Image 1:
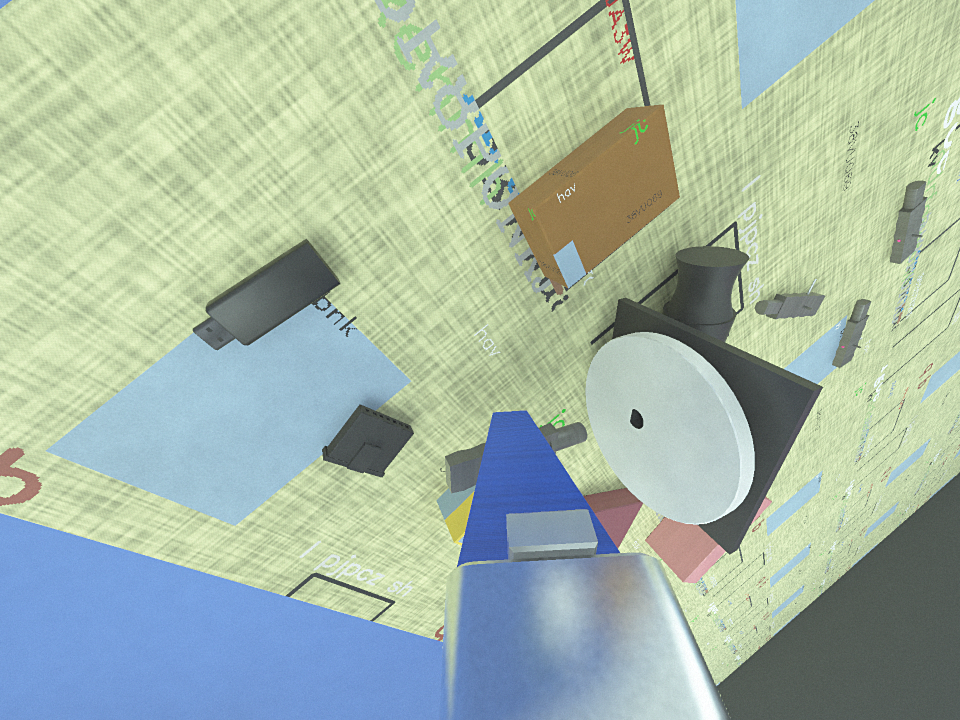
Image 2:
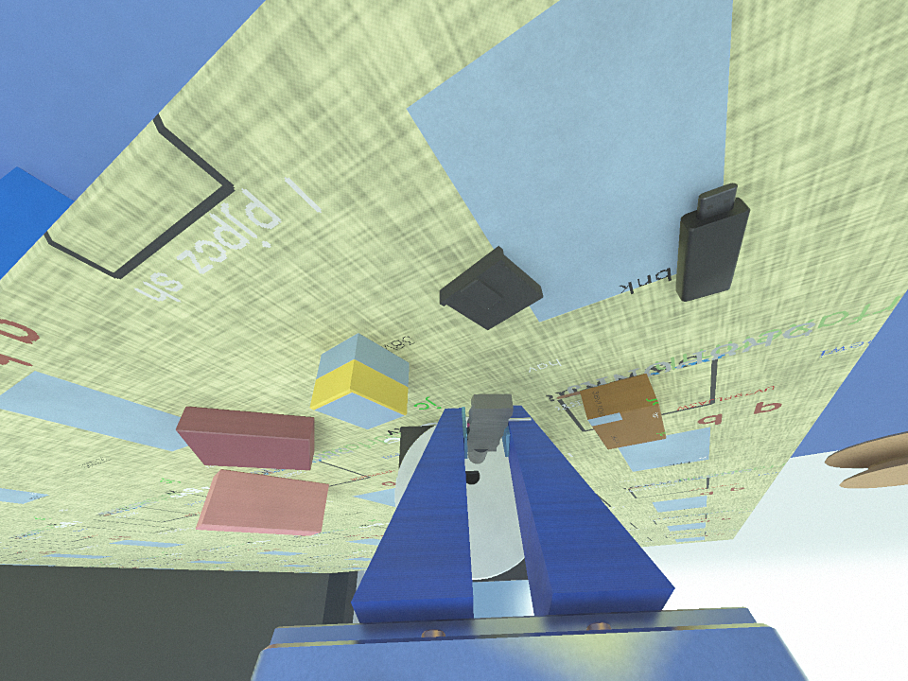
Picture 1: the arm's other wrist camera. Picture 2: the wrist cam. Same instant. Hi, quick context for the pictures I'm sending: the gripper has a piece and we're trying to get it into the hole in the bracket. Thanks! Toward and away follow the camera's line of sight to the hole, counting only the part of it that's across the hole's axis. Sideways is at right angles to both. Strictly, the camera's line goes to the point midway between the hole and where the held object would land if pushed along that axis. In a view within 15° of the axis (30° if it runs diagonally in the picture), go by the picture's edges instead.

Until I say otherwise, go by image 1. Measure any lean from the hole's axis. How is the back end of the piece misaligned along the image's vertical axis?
Tilted up
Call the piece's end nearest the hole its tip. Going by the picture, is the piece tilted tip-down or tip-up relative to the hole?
tip-down
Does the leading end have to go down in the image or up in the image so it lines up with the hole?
Down
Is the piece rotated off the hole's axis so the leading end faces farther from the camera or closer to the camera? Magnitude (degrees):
Farther, 2.3°
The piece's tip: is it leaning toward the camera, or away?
away
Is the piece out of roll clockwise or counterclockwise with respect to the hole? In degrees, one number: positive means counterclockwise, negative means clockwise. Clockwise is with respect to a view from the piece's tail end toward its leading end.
0.0
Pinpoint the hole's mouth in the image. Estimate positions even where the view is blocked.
(635, 418)
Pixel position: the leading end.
(581, 431)
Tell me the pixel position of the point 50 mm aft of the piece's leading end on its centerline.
(463, 470)
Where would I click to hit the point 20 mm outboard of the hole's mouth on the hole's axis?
(596, 433)
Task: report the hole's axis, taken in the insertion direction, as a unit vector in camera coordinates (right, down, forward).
[0.91, -0.24, 0.33]
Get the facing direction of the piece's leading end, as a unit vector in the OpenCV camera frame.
[0.91, -0.20, 0.36]
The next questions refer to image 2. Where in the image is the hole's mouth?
(471, 476)
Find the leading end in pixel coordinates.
(476, 455)
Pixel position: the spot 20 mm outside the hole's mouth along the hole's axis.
(473, 464)
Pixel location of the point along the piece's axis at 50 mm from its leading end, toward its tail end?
(491, 408)
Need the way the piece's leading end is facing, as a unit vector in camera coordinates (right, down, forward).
[-0.05, 0.58, 0.81]
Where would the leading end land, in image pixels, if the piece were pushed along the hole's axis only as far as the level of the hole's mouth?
(474, 471)
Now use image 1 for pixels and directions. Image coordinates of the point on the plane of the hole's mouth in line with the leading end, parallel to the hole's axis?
(632, 412)
